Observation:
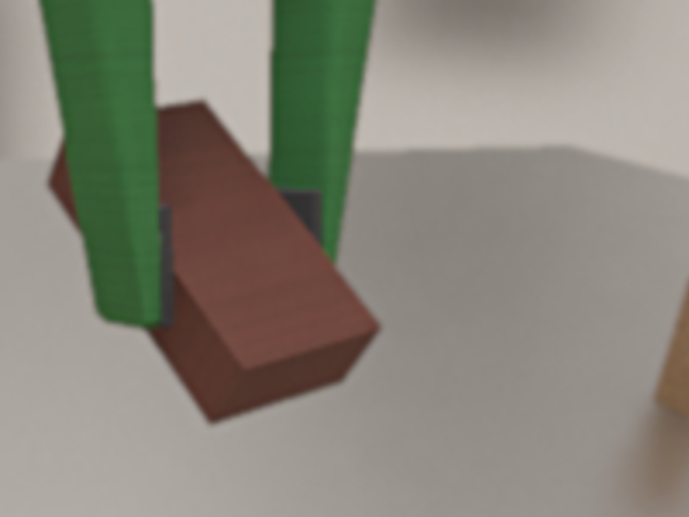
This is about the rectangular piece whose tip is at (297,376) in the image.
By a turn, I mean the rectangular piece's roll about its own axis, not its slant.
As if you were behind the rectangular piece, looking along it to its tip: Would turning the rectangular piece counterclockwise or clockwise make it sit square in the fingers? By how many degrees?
Counterclockwise, 5.2°
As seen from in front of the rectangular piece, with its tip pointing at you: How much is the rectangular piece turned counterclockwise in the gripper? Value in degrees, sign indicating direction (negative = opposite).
5.2
